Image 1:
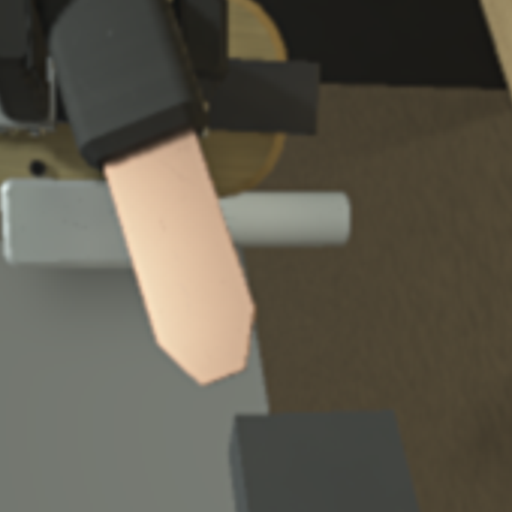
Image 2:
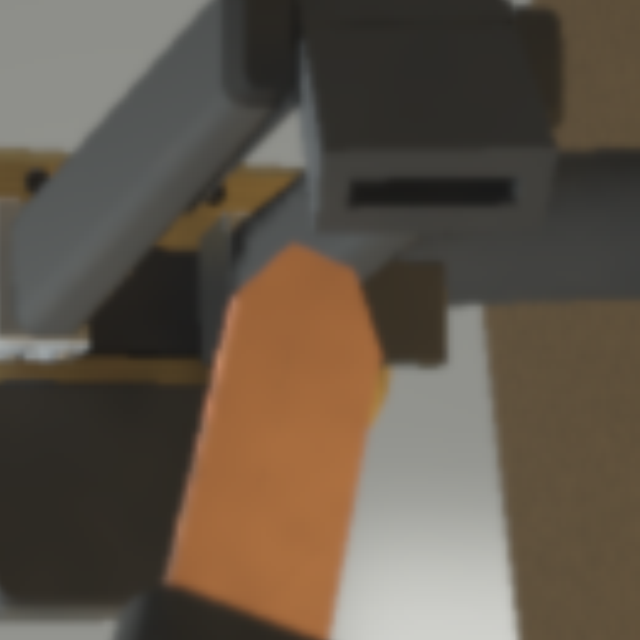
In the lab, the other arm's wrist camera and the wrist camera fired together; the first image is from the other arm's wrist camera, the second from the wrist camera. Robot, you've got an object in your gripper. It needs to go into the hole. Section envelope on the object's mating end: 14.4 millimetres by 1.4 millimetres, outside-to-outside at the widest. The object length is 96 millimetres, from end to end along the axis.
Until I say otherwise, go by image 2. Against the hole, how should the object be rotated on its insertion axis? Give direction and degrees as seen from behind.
Anticlockwise 25°

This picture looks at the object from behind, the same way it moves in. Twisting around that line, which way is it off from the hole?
Clockwise.

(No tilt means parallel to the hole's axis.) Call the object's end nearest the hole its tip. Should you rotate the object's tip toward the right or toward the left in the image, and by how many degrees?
Toward the left, 16°

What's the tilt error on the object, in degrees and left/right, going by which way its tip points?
16° right

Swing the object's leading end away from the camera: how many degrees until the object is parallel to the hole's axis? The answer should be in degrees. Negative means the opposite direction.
+12

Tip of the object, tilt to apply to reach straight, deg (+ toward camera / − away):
-12°

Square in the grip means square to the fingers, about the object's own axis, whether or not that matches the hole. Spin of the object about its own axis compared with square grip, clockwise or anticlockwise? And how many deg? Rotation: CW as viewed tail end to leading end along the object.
23° clockwise
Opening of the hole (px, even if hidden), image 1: (310, 431)
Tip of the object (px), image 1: (223, 377)
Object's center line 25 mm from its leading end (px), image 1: (173, 223)
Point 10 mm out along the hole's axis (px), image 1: (299, 374)
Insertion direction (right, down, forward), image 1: [0.17, 0.82, -0.55]
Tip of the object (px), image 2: (321, 258)
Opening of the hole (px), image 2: (433, 192)
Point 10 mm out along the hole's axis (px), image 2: (448, 253)
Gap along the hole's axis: 0.9 cm
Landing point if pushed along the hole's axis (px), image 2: (314, 205)
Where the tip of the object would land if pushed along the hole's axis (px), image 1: (230, 429)

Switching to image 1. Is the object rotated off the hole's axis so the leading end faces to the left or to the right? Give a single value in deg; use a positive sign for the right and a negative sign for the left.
+9

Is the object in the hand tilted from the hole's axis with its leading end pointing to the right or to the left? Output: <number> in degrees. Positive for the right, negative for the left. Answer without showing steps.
+9
